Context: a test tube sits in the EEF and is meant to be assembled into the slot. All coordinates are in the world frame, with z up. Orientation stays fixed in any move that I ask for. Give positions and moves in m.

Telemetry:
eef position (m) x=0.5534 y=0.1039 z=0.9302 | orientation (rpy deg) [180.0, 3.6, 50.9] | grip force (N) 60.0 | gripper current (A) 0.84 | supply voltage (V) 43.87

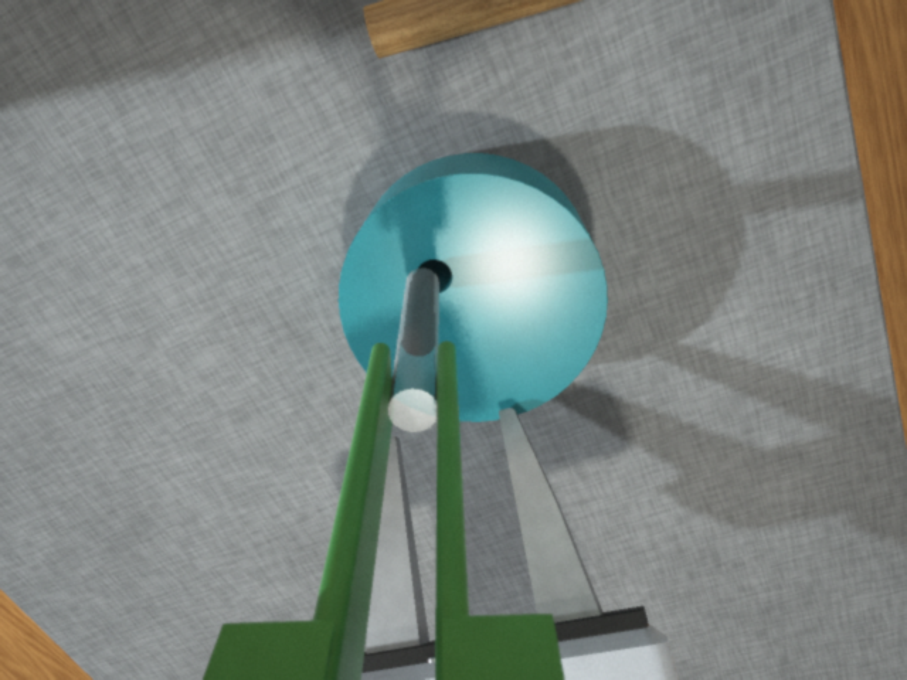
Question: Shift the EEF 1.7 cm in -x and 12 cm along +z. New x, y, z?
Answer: x=0.5364 y=0.1039 z=1.0502
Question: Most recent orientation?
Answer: [180.0, 3.6, 50.9]
